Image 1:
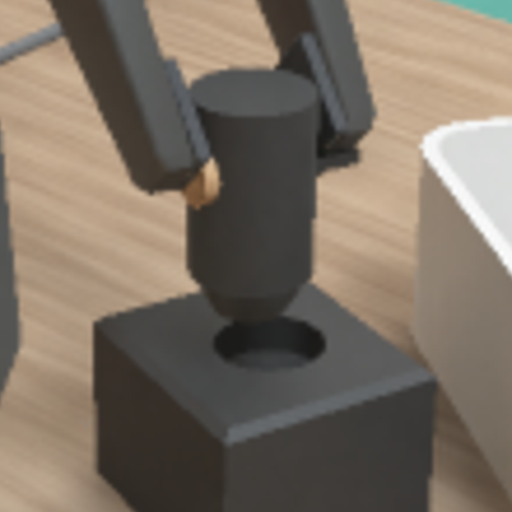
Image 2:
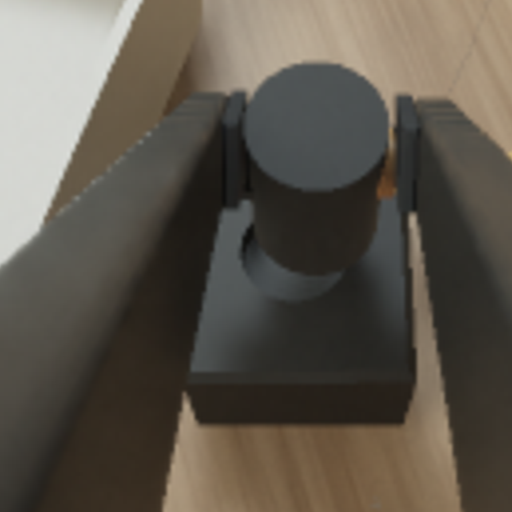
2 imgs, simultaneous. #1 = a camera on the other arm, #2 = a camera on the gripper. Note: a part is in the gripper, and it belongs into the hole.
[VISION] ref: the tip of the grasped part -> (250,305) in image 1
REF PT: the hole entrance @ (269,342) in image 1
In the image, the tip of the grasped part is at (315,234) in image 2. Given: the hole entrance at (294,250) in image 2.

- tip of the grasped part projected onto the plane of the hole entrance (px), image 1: (249,347)
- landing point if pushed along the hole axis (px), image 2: (314,252)
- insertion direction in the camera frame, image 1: [-0.06, 0.92, 0.40]
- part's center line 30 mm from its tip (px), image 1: (252,111)
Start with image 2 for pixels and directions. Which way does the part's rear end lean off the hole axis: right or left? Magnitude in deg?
0°
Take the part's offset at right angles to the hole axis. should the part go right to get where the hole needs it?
no
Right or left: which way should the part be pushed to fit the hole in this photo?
It should be pushed to the left.
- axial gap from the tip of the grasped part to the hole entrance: 6.9 mm
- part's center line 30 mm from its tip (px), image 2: (316,135)
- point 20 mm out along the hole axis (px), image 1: (271,218)
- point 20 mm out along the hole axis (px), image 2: (292,193)
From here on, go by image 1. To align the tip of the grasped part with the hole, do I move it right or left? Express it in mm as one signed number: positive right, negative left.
2.8
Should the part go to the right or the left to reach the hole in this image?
The right
